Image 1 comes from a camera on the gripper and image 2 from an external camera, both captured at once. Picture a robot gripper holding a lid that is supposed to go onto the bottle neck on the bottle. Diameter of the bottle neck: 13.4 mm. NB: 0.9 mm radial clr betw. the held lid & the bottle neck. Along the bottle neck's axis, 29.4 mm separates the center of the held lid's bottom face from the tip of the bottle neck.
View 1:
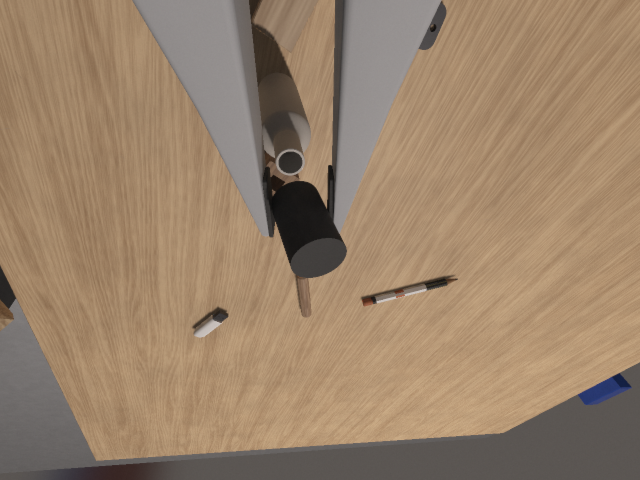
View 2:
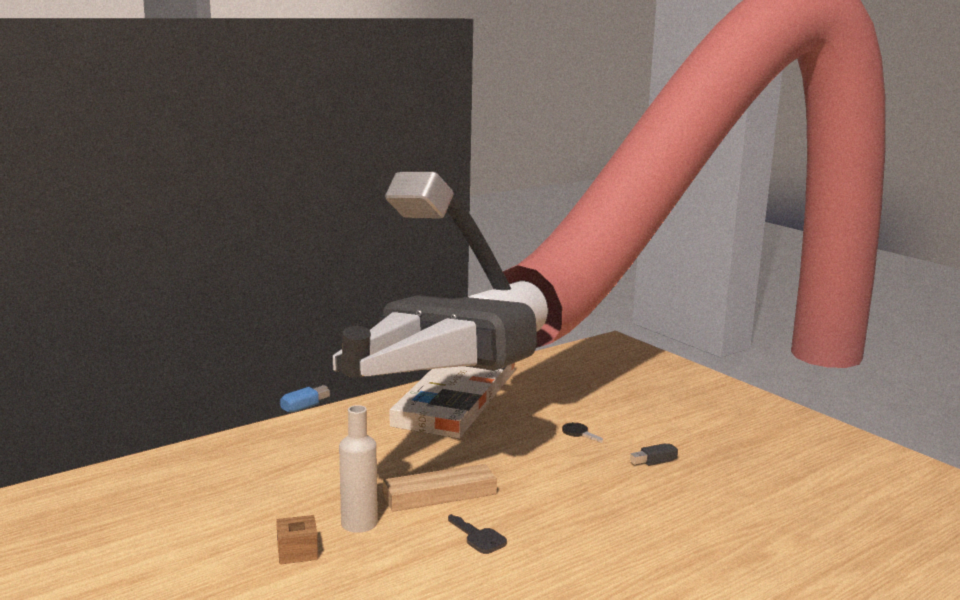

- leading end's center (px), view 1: (295, 201)
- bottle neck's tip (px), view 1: (290, 162)
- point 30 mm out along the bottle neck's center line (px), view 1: (297, 200)
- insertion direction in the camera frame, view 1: [-0.14, -0.68, 0.72]
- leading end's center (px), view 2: (355, 370)
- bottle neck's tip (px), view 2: (357, 409)
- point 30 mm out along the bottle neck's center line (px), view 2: (356, 369)
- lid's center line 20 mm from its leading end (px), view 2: (356, 345)
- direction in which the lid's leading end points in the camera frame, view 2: [-0.10, 0.88, 0.46]
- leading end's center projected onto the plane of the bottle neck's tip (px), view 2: (355, 408)
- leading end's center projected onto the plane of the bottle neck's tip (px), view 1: (288, 163)
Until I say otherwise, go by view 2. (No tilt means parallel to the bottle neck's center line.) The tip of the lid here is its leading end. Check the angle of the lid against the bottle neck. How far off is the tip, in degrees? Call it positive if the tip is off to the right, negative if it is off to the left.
-3°
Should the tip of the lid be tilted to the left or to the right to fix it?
The tip should be tilted to the right.
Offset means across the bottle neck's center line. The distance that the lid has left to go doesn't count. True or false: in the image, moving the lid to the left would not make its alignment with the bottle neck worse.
False
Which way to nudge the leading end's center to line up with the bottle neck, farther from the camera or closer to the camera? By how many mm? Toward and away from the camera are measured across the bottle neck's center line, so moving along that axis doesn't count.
0 mm
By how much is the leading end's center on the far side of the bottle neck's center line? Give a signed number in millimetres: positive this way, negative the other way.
0
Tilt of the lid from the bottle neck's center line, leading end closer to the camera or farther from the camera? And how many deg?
10° farther
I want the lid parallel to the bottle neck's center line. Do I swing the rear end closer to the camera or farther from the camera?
farther
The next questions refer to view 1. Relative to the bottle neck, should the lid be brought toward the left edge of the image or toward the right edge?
It should be brought toward the right edge.
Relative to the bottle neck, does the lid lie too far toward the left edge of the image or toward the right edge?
It lies too far toward the left edge.
